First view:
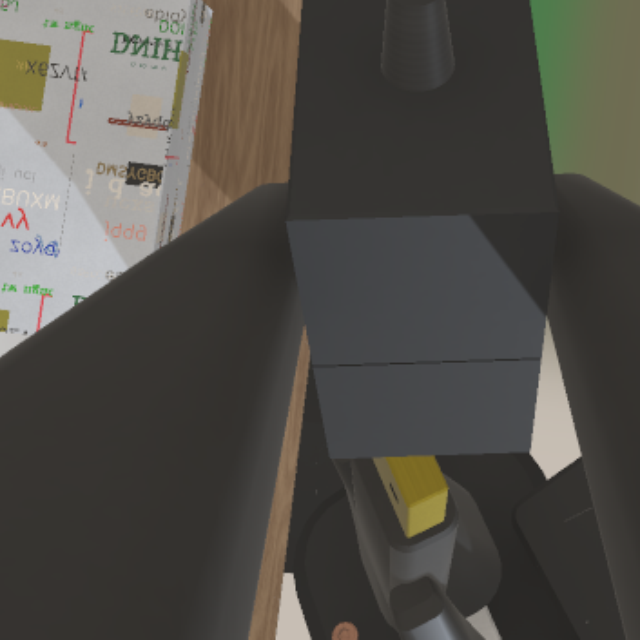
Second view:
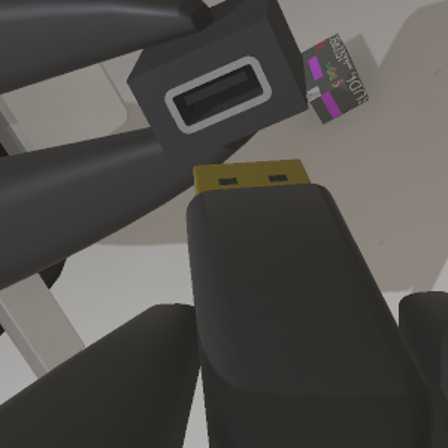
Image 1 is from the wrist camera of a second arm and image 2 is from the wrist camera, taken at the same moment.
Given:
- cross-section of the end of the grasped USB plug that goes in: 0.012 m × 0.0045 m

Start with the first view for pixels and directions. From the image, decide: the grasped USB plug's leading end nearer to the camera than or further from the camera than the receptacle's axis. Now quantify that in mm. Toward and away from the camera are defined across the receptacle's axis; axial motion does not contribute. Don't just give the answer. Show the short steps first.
The first view: leading end at (403, 442), receptacle at (425, 322)
The second view: leading end at (248, 180), receptacle at (218, 95)
Let g be the gap along the axis, d the offset away from the first view's camera, and s the offset to the right in the first view
s ≈ -2.5 mm
In the first view it looks 11.8 mm out along the axis: 0.52 g - 0.85 d - 0.02 s = 11.8
In the second view it looks 5.1 mm across the axis (right is positive): 0.82 d - 0.57 s = 5.1
Solving: g = 29.9 mm, d = 4.5 mm
So: Further, 4.5 mm
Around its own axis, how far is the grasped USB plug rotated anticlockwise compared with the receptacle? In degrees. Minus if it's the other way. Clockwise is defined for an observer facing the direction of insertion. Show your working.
Across its leading end, its midline runs from (383, 452) to (424, 433)
Matched to the receptacle, that would run from (381, 443) to (426, 442)
So it's rolled about 23° clockwise
So: -23
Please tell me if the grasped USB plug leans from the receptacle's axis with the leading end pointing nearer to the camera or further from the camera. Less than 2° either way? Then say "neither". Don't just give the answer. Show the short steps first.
Leading end at (403, 442)
50 mm back along its center line: (401, 559)
If it were straight, that would be at (415, 610)
The difference has a component of 50.1 px further from the camera
At about 7.62 px/mm, that's 50.1 / 7.62 = 6.6 mm
Its back end leans asin(6.6 / 50) = 8° that way, so its leading end points nearer to the camera
So: Nearer
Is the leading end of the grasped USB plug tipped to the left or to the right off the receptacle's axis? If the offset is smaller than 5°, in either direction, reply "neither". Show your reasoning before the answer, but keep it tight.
Leading end at (403, 442)
50 mm back along its center line: (401, 559)
If it were straight, that would be at (415, 610)
The difference has a component of 11.7 px to the left
At about 7.36 px/mm, that's 11.7 / 7.36 = 1.6 mm
Its back end leans asin(1.6 / 50) = 2° that way, so its leading end points to the right
So: neither
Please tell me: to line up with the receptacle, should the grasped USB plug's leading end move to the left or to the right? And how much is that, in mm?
Right, 2.5 mm
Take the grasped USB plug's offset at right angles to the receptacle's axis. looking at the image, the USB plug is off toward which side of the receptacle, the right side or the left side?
the left side
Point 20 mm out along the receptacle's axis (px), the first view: (429, 438)
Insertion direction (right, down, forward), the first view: [-0.01, -0.68, -0.73]
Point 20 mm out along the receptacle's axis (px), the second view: (208, 144)
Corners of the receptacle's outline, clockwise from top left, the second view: (171, 97), (250, 62), (264, 93), (186, 127)
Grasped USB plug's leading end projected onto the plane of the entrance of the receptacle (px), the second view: (253, 99)
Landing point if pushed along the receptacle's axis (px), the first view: (392, 275)
